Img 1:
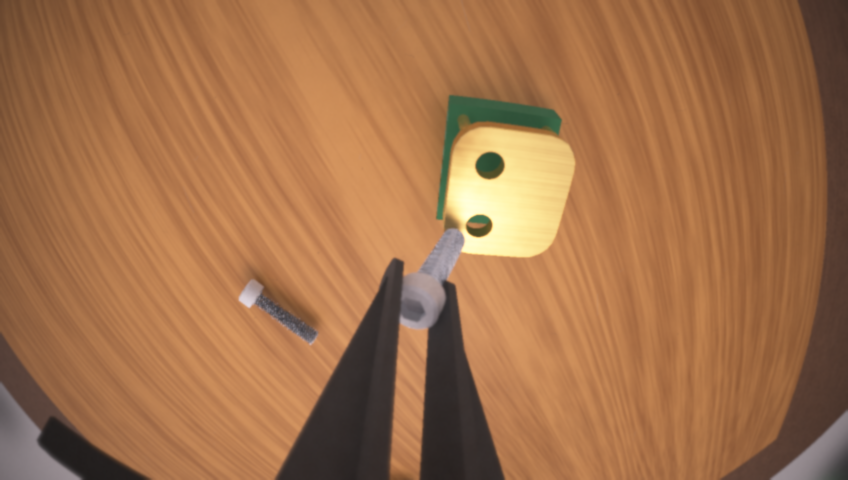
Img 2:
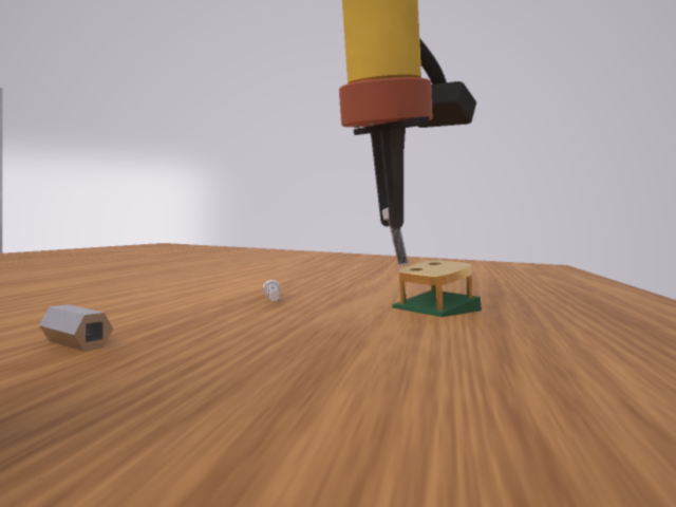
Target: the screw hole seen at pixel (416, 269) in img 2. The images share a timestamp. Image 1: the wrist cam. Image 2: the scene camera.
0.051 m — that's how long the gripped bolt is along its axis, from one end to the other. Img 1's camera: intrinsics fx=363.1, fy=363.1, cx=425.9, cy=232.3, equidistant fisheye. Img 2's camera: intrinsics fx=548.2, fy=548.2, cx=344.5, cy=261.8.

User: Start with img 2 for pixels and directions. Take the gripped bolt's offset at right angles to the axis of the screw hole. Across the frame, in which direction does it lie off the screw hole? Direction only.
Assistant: left
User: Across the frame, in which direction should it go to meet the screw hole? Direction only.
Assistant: right
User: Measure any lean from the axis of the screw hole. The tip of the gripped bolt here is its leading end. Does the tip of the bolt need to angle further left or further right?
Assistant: Further left
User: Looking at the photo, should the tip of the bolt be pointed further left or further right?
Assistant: It should be pointed further left.
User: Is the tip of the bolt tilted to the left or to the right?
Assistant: The tip is tilted to the right.
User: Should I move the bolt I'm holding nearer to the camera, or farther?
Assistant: I should move it nearer.
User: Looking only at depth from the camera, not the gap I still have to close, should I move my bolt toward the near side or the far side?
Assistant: Toward the near side.
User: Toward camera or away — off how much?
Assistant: 2 mm away from the camera.
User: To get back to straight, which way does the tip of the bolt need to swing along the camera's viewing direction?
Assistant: Away from the camera
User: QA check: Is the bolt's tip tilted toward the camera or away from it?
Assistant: The tip is tilted 16° toward the camera.
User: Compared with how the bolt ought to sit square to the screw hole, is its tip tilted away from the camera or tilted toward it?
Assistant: Toward it
